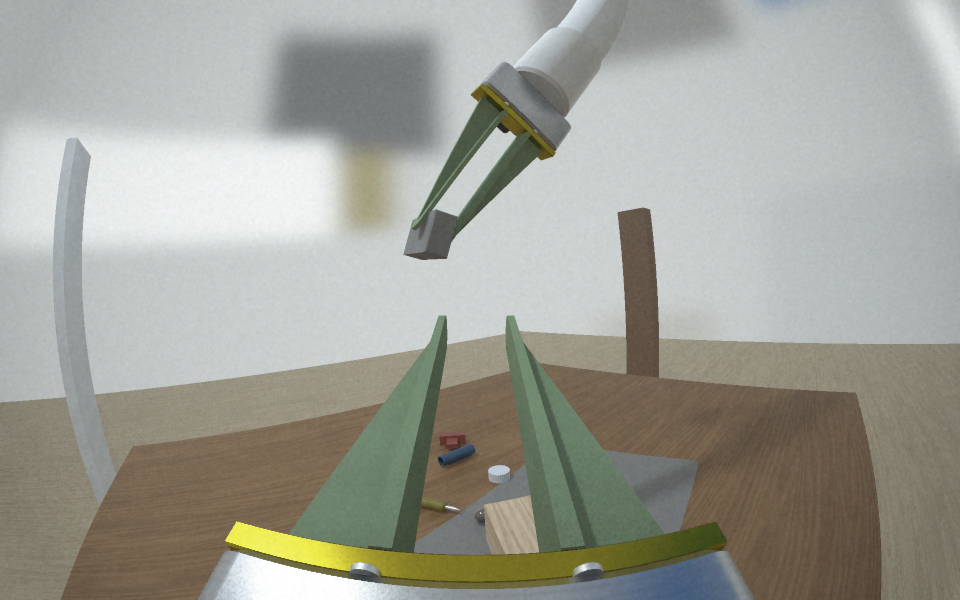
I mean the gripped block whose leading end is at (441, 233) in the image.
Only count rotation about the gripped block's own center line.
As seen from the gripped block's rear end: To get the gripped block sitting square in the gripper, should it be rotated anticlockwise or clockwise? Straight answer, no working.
Anticlockwise
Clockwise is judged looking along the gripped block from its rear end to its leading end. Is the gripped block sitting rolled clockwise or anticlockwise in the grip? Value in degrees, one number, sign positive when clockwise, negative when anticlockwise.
20
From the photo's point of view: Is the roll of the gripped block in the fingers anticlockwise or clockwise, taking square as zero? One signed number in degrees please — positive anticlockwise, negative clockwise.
20
